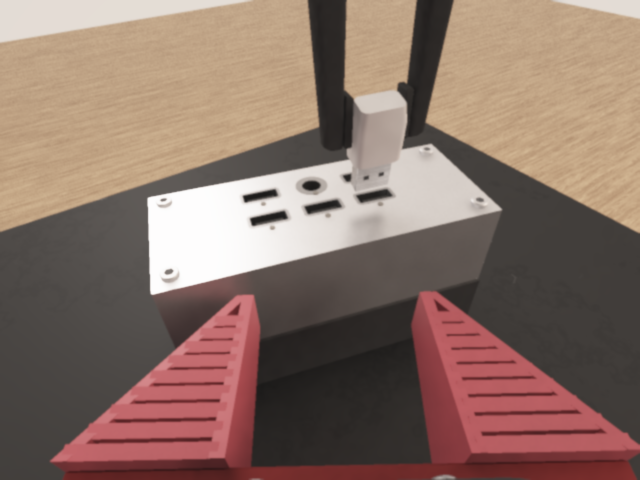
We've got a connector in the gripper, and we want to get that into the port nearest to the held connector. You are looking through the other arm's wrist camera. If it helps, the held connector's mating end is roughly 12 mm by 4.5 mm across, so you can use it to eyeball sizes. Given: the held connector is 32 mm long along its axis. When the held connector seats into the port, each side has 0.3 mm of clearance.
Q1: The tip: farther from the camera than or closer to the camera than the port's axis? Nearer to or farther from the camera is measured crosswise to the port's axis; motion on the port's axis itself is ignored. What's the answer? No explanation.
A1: Closer
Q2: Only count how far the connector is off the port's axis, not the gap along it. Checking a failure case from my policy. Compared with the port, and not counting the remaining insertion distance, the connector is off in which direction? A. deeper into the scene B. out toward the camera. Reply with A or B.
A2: B
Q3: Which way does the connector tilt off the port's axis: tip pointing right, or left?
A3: Left
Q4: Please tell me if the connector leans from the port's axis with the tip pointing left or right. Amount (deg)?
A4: Left, 2 deg
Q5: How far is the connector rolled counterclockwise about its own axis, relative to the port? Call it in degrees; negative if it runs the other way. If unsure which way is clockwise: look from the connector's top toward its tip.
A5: 0
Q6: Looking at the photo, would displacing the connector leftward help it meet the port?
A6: No
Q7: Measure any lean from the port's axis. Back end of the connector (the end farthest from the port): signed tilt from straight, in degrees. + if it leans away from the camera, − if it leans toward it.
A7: -10°
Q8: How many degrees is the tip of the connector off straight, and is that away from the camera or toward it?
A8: 10°, away from the camera
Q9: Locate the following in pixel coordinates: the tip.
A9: [369, 184]
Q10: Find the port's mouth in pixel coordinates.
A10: [374, 195]
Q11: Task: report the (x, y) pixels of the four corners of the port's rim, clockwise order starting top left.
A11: [355, 195], [387, 188], [393, 196], [360, 203]
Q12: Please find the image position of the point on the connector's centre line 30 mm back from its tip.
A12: [379, 107]
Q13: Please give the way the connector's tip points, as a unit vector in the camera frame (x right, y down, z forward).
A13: [0.00, 0.61, 0.79]
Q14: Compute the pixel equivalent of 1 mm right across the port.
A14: 2.8
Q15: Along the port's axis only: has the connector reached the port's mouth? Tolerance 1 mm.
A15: No
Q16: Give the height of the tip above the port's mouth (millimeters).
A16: 8 mm
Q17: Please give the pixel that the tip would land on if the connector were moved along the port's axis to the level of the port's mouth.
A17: [368, 202]
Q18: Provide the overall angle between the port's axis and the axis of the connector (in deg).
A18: 10 deg
